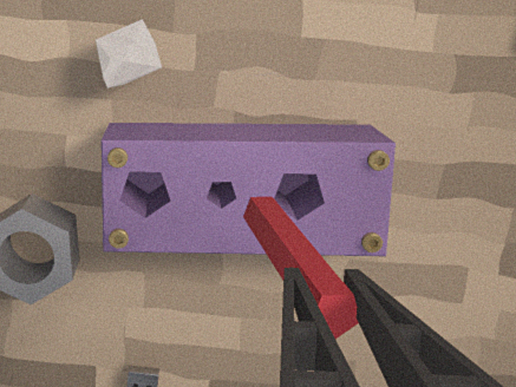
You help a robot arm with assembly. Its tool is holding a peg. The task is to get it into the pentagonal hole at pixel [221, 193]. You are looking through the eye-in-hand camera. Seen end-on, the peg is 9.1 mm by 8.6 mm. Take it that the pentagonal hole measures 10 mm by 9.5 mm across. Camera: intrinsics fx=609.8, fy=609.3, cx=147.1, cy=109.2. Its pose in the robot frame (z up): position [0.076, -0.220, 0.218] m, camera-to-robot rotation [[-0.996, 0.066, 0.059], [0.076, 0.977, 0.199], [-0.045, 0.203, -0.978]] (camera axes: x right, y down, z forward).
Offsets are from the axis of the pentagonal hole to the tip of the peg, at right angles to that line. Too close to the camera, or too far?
Too close.
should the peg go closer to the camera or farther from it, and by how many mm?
farther from the camera, 8.8 mm
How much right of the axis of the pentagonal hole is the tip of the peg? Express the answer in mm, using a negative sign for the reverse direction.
9.3
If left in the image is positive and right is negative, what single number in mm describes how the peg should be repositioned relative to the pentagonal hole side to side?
+9.3 mm
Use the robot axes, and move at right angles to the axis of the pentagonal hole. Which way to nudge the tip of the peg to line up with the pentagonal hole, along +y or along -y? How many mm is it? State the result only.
10.6 mm +y
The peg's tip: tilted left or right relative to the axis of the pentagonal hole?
Left
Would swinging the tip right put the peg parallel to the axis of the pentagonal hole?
Yes
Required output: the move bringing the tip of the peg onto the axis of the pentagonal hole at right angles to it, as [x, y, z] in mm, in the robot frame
[7.2, 10.6, 0.0]
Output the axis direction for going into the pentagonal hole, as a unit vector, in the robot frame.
[0.00, 0.00, -1.00]
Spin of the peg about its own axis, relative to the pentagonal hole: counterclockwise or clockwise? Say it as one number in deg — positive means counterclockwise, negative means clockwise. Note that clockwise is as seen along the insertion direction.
0
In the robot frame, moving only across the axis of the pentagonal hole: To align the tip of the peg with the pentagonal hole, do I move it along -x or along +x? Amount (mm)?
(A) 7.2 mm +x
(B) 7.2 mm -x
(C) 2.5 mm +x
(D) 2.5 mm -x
A
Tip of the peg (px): (260, 211)
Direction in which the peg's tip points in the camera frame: [-0.08, -0.20, 0.98]
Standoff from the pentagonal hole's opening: 43.9 mm
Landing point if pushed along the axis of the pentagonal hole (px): (242, 161)
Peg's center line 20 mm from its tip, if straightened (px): (272, 244)
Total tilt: 7°
